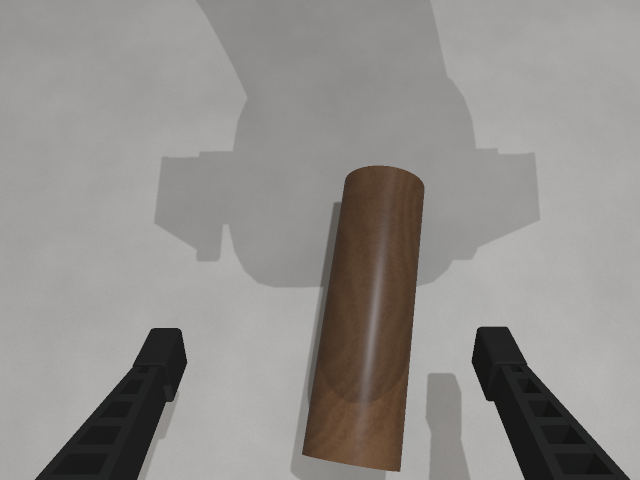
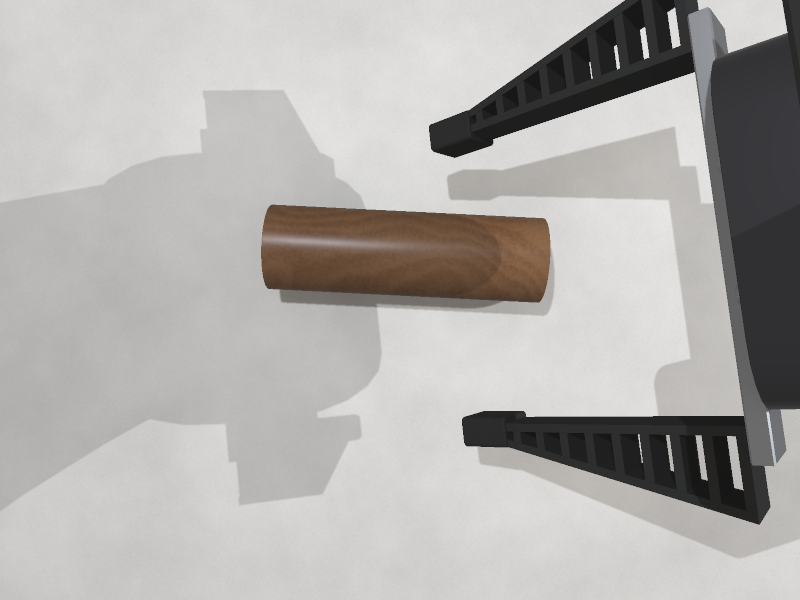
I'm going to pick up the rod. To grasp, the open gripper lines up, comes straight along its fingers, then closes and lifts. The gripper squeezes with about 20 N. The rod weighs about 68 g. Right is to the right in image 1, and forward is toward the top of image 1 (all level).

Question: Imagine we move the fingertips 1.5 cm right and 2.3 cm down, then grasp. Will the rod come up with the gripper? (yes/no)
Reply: yes

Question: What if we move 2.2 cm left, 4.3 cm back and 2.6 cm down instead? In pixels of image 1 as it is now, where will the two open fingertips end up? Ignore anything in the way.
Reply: [132, 476] and [407, 476]
